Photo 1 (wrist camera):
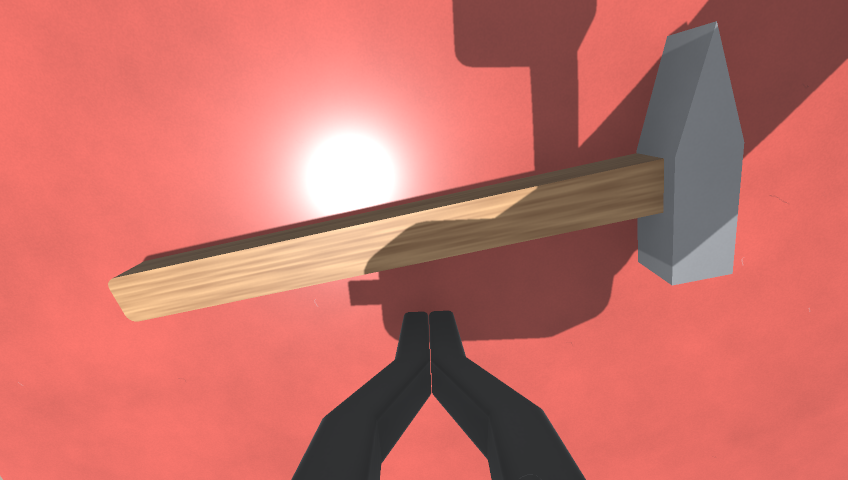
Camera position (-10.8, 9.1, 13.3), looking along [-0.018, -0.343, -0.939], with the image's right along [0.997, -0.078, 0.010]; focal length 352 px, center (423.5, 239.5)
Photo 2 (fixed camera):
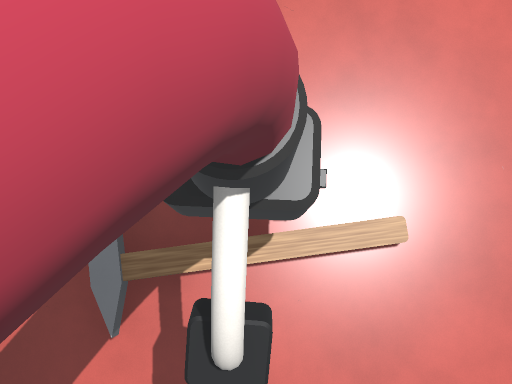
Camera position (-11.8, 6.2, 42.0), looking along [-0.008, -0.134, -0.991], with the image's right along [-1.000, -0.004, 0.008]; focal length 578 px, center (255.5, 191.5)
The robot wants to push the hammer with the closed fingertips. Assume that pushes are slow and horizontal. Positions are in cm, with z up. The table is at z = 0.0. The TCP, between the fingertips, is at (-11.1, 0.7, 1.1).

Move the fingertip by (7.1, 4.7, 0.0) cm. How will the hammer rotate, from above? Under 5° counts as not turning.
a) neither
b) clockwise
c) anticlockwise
b

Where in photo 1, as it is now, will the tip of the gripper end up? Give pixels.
(617, 203)

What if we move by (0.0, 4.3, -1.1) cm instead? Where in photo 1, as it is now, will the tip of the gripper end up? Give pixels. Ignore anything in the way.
(420, 220)
